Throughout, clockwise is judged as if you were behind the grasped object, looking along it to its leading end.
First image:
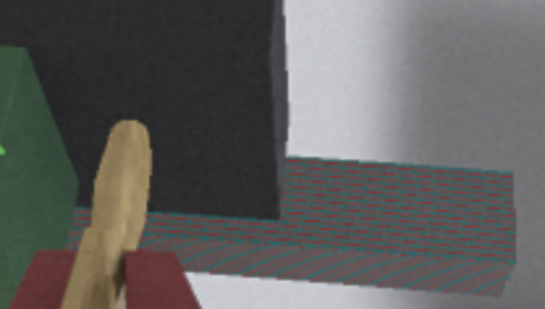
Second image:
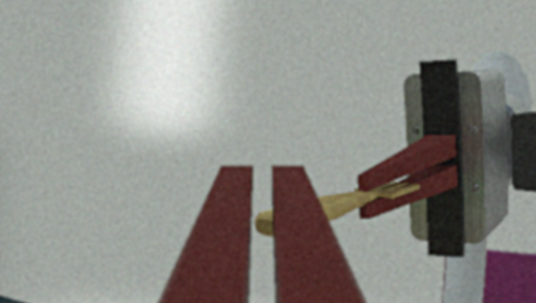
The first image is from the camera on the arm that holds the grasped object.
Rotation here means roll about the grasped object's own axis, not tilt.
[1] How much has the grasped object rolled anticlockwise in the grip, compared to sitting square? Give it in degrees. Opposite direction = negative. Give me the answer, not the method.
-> +7
